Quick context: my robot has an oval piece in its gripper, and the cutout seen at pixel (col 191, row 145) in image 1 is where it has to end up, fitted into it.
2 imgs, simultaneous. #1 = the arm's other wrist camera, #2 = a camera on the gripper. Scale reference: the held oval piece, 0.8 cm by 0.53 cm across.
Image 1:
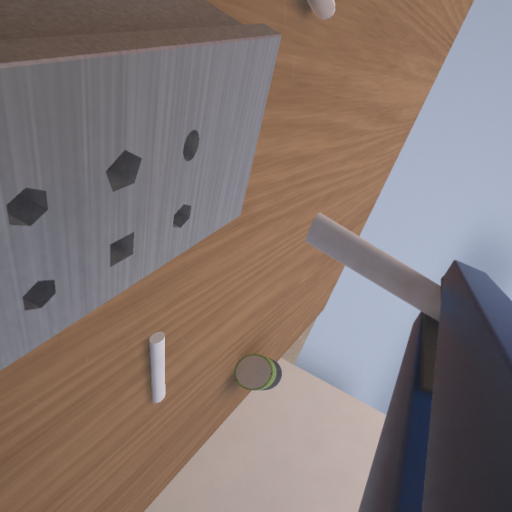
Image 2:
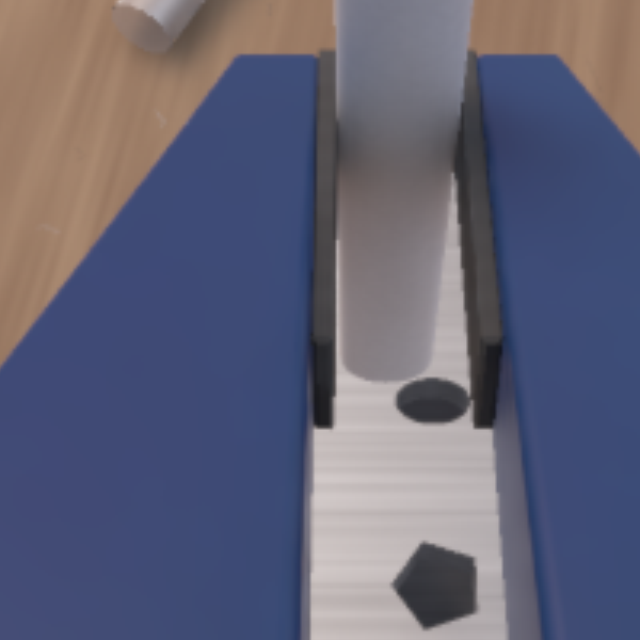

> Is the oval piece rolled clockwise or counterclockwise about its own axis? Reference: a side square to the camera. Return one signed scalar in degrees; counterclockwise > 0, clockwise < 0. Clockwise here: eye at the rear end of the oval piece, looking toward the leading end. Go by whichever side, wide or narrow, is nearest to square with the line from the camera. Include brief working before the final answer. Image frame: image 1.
Across its leading end, its midline runs from [308, 241] to [318, 213]
Square to the camera, that would run from [304, 243] to [322, 212]
So it's rolled about 35° counterclockwise
Final answer: 35
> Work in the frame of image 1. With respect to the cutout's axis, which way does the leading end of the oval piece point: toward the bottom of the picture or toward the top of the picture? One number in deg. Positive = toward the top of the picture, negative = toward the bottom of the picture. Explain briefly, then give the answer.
Leading end at [313, 227]
30 mm back along its center line: [428, 297]
If it were straight, that would be at [429, 295]
The difference has a component of 2.0 px toward the bottom of the picture
At about 4.35 px/mm, that's 2.0 / 4.35 = 0.5 mm
Its rear end leans asin(0.5 / 30) = 1° that way, so its leading end points toward the top of the picture
Final answer: 1
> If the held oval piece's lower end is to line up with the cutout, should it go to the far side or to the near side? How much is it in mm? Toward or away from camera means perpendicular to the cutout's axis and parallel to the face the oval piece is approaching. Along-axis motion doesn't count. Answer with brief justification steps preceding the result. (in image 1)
Image 1: leading end at [313, 227], cutout at [191, 145]
Image 2: leading end at [386, 354], cutout at [432, 400]
Let g be the gap along the axis, d the offset away from image 1's camera, and s the offset downward in image 1
s ≈ 2.1 mm
In image 1 it looks 27.0 mm out along the axis: 0.88 g + 0.47 d = 27.0
In image 2 it looks 3.5 mm out along the axis: 0.41 g + 0.81 d - 0.41 s = 3.5
Solving: g = 38.1 mm, d = -13.9 mm
Final answer: 13.9 mm to the far side
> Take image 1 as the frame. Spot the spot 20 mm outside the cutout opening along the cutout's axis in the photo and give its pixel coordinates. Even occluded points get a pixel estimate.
[265, 189]
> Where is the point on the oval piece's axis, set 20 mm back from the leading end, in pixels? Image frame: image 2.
[391, 244]
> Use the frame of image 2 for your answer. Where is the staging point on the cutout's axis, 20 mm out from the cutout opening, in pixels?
[441, 319]
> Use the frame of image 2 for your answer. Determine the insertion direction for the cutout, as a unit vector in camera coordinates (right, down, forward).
[0.00, 0.53, 0.85]
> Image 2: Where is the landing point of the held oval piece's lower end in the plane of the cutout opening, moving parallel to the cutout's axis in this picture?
[379, 509]
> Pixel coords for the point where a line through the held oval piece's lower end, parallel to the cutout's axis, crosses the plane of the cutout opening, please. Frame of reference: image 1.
[155, 135]
